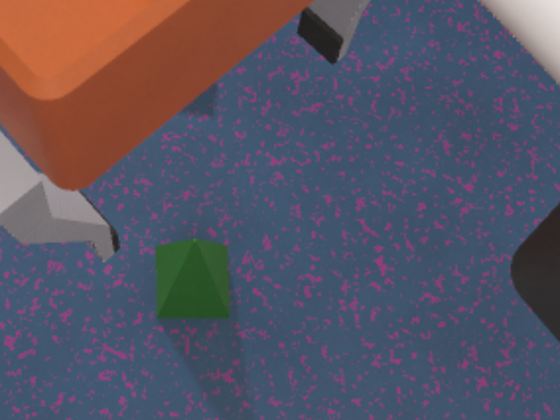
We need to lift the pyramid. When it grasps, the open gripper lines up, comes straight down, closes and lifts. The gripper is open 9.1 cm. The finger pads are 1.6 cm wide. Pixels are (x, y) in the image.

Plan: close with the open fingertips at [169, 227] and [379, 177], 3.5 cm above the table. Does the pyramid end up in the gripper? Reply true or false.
false
